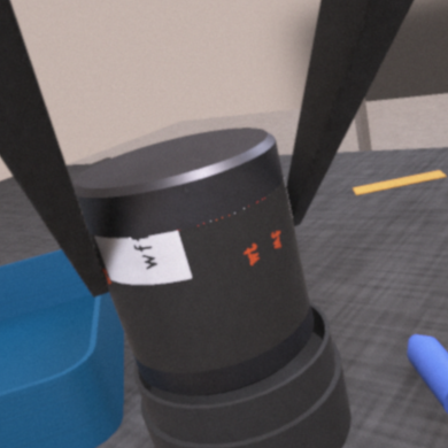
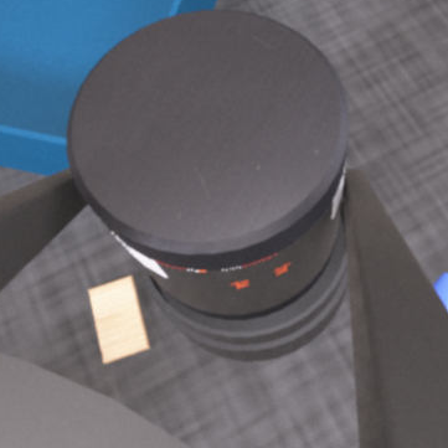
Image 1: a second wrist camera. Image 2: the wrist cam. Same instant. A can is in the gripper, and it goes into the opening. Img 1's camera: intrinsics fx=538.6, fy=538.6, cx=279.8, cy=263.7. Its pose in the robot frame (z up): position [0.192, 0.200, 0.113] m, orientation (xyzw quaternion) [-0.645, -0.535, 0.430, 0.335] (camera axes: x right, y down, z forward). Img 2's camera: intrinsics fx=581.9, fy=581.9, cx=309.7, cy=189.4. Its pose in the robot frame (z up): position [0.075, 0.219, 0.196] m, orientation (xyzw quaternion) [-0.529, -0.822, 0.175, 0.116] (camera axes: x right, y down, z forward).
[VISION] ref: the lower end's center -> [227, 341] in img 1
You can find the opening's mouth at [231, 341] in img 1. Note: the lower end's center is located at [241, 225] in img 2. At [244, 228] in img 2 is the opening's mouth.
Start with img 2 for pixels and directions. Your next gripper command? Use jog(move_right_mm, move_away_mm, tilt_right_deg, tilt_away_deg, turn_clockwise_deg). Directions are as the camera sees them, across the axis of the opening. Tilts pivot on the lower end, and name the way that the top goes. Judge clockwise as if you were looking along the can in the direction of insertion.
jog(0.9, -1.3, 0, 0, 0)
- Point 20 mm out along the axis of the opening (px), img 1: [218, 294]
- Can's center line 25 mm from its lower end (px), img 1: [210, 281]
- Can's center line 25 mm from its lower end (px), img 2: [232, 195]
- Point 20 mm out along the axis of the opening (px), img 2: [238, 205]
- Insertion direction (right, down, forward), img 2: [0.00, 0.41, 0.91]
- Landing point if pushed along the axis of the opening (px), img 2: [241, 225]
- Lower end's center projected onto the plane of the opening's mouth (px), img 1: [227, 342]
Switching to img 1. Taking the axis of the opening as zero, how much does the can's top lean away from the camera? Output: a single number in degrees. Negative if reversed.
0
